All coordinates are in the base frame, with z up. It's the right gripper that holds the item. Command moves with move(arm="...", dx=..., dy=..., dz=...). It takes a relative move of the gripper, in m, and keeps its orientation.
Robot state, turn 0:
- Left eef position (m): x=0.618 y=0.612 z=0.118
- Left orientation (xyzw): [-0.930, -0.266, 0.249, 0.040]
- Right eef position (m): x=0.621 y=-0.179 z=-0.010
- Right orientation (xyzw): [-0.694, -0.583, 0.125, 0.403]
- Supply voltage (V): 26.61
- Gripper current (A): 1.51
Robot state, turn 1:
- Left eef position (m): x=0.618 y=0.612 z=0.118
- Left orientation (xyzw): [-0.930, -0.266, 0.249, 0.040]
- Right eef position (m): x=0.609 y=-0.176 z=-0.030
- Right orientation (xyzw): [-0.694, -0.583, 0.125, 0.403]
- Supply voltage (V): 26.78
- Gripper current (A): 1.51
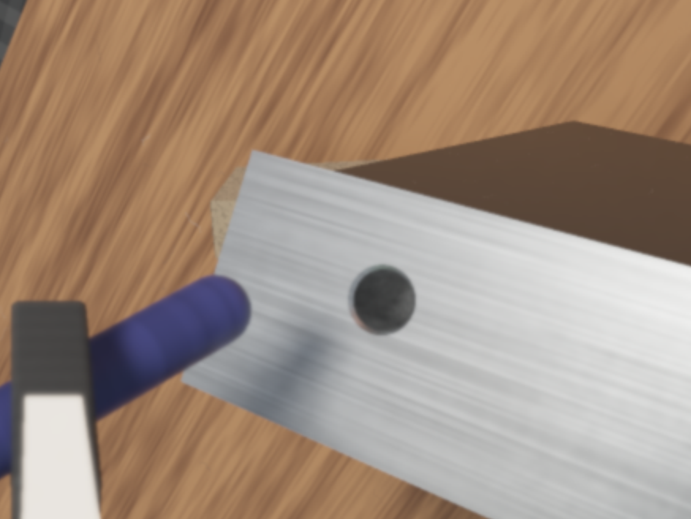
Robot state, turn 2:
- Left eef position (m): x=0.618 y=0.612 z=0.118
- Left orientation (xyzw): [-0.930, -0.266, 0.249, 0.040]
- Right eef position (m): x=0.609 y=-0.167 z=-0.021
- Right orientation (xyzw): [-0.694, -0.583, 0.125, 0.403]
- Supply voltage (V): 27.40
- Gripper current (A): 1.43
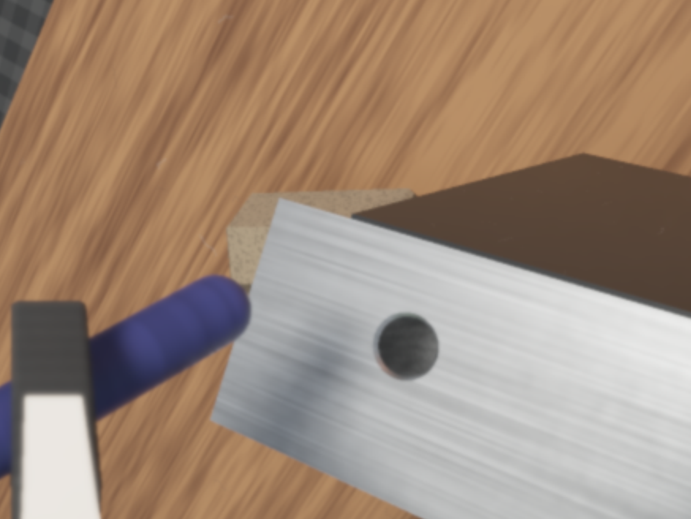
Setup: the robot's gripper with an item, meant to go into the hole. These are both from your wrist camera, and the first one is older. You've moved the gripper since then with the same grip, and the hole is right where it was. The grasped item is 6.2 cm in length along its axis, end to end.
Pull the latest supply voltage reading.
27.40 V
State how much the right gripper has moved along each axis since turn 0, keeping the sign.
x=-0.012 y=0.012 z=-0.011
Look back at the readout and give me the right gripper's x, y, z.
x=0.609 y=-0.167 z=-0.021
